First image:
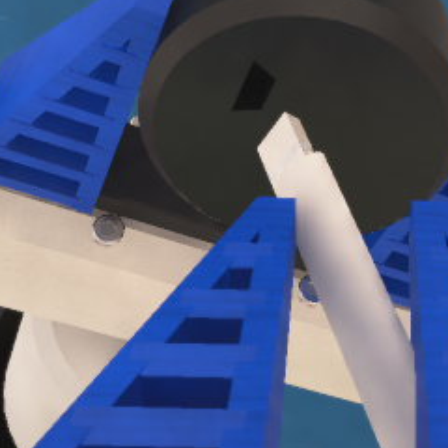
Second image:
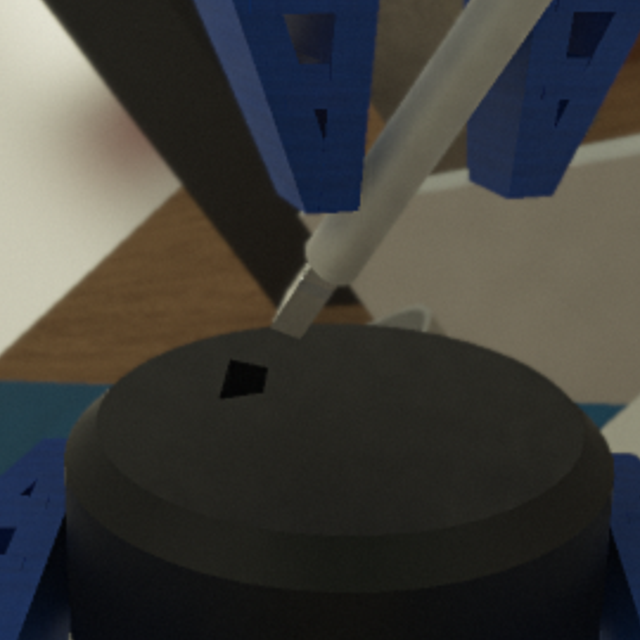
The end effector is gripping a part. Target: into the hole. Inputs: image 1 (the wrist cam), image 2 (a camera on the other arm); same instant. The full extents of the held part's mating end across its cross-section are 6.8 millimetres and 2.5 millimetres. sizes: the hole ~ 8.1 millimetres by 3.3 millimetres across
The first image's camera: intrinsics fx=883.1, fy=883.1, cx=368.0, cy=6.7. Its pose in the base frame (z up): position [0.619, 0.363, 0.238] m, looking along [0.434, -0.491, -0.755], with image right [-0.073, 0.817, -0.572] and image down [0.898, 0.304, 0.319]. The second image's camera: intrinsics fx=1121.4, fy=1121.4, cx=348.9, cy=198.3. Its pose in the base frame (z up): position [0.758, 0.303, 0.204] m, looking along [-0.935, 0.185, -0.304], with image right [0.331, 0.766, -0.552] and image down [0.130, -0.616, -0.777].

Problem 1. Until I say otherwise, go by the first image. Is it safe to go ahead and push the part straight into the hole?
No. Swing the part's rear end 27.7 deg left and 15.7 deg to the near side, pivoting on its tip. Roll it 6.8 deg counterclockwise, as seen from its rear end. Shift the part 3 mm left and 1 mm to the near side. Then guide it straight in.
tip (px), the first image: (279, 129)
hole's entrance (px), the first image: (255, 90)
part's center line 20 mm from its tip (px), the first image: (349, 289)
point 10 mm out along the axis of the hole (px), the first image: (244, 147)
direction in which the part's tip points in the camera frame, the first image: [-0.41, -0.73, 0.55]
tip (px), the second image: (291, 318)
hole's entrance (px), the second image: (245, 379)
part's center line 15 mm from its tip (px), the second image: (396, 166)
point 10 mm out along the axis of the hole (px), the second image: (245, 258)
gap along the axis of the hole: 5 mm
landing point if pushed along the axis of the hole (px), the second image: (290, 381)
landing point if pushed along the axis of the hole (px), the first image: (283, 101)
